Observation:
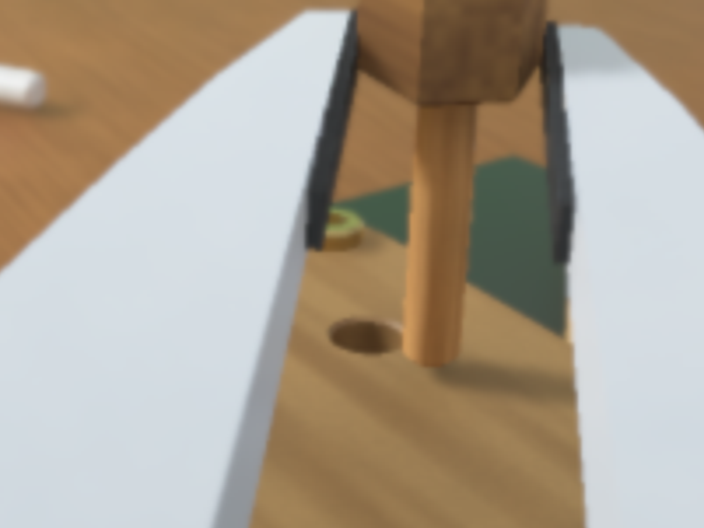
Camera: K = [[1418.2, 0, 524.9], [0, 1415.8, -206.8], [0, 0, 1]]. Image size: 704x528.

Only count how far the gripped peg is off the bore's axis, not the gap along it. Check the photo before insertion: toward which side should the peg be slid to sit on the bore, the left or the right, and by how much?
The left, 5.5 mm
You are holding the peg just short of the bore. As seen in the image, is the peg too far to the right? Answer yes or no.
Yes
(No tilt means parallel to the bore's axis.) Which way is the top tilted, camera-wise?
Toward the camera.
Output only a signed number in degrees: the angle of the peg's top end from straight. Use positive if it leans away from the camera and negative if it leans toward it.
-10
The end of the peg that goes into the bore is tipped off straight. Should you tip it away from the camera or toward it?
toward
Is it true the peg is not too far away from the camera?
Yes
